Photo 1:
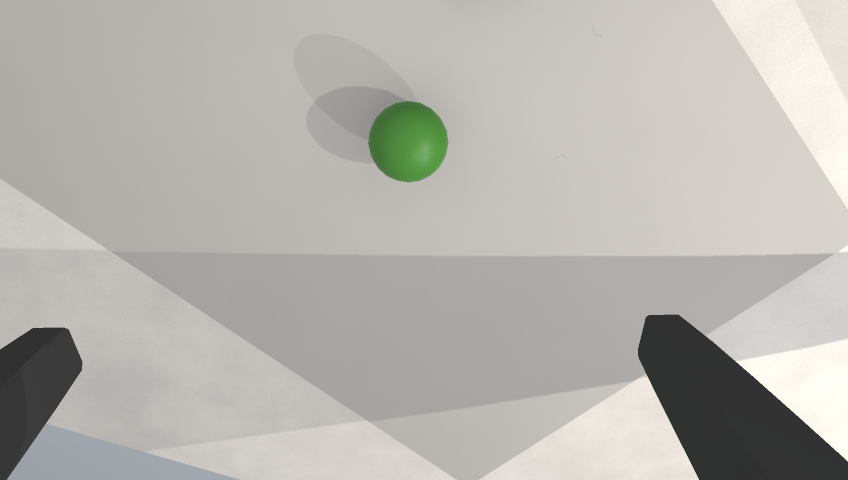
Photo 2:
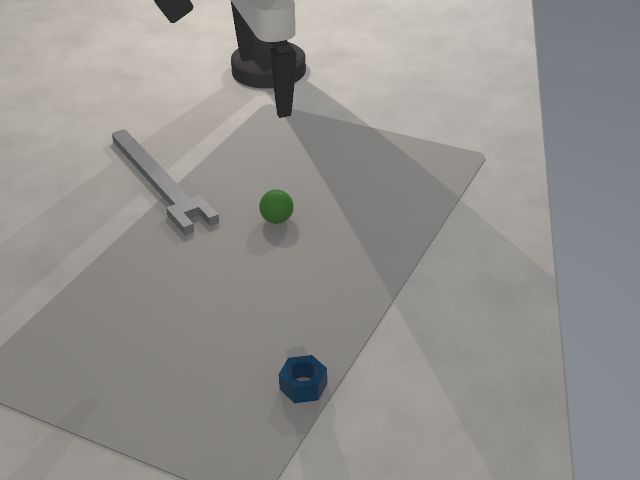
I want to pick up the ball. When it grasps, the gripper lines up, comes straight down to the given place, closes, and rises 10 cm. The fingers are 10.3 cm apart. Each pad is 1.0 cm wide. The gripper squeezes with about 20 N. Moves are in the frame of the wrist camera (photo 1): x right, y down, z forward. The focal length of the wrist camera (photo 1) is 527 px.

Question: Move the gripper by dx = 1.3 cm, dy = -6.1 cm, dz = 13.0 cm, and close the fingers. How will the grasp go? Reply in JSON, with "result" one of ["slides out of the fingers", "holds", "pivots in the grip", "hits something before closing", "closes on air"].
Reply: {"result": "holds"}

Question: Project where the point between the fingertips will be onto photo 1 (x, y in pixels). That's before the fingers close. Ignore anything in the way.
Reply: [426, 140]

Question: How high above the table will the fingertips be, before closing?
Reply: 0.4 cm

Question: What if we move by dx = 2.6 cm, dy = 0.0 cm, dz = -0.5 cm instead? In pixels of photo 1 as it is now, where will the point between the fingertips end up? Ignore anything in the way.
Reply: [508, 344]

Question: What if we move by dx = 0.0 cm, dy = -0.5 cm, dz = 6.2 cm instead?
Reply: [385, 284]

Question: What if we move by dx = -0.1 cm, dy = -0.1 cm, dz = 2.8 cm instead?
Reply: [371, 314]

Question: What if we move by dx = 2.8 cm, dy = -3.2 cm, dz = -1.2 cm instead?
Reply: [526, 151]

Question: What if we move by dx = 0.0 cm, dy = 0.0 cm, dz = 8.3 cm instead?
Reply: [390, 293]

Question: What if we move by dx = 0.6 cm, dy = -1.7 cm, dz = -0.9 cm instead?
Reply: [391, 245]

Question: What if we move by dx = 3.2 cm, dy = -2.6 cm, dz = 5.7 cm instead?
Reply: [496, 214]

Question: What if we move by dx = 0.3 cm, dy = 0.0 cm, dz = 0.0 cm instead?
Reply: [378, 339]
